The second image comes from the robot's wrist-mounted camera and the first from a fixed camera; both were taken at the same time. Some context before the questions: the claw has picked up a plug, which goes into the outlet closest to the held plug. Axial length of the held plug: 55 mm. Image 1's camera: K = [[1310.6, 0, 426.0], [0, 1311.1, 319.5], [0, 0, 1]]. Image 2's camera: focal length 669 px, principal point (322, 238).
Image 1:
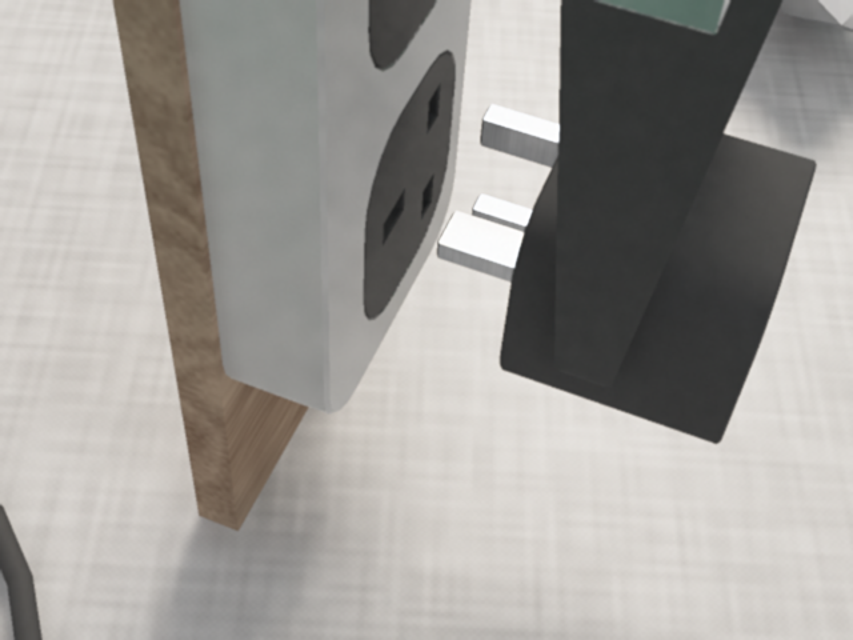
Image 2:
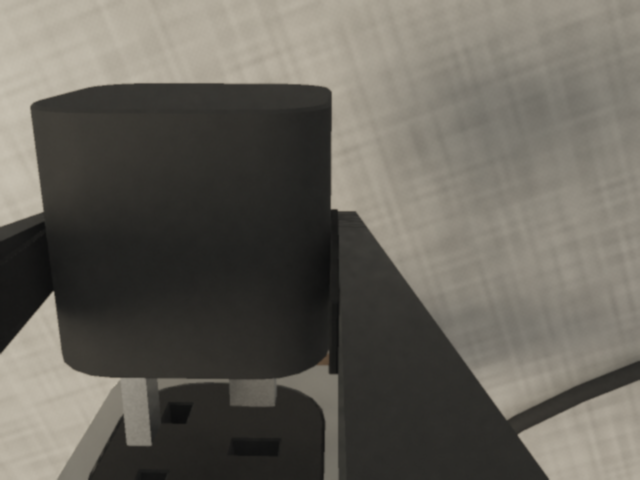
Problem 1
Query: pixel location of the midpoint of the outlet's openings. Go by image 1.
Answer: (410, 188)

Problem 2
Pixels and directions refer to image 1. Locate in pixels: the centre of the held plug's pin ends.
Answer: (459, 205)

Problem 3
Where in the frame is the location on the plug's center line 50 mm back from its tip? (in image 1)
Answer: (737, 294)

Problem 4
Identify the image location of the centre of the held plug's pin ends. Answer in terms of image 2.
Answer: (212, 401)

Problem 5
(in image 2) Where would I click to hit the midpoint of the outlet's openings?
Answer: (214, 446)

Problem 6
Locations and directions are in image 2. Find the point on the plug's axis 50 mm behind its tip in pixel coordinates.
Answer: (198, 127)

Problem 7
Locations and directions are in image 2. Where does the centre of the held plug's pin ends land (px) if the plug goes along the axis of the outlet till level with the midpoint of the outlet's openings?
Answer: (215, 445)

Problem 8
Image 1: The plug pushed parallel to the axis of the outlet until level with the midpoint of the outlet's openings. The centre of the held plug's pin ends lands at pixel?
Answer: (410, 188)

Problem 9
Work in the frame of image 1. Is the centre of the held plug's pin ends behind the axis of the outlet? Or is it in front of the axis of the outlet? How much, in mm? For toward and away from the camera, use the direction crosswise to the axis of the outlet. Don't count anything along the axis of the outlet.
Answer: behind, 0.1 mm

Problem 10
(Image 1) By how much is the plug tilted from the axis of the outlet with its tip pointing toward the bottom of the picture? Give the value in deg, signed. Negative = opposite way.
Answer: 0

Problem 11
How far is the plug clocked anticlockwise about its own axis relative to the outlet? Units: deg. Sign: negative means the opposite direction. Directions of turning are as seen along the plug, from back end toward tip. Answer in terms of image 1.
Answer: 0

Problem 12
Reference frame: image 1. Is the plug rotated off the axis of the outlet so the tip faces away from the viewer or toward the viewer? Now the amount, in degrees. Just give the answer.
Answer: 0°
